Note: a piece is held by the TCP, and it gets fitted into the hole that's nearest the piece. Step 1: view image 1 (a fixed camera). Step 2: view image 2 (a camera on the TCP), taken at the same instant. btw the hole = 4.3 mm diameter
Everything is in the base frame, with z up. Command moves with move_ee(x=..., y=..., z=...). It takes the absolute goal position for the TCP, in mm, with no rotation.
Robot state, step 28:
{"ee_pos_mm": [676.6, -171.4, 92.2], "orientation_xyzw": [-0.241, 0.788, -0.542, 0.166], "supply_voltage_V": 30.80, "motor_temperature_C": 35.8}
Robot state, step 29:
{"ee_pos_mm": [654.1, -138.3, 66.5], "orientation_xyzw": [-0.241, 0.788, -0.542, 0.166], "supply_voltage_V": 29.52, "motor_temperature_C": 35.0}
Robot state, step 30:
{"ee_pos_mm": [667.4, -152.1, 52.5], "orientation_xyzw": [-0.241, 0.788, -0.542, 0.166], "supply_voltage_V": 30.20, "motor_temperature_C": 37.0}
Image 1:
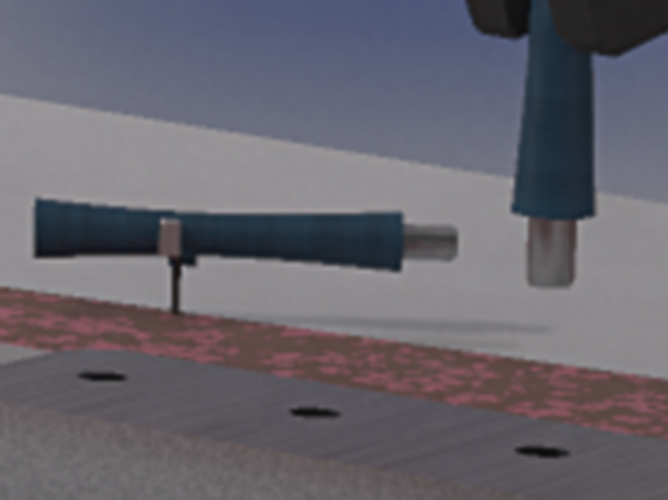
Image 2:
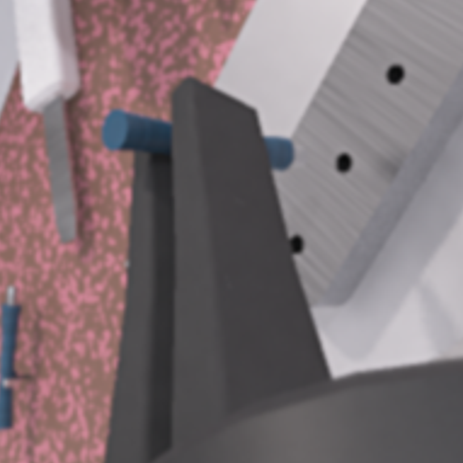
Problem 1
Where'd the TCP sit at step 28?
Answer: [676.6, -171.4, 92.2]
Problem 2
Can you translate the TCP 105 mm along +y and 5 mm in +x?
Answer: move_ee(x=672.4, y=-47.1, z=52.5)
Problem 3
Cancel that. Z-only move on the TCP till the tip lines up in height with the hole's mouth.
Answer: move_ee(x=667.4, y=-152.1, z=39.1)
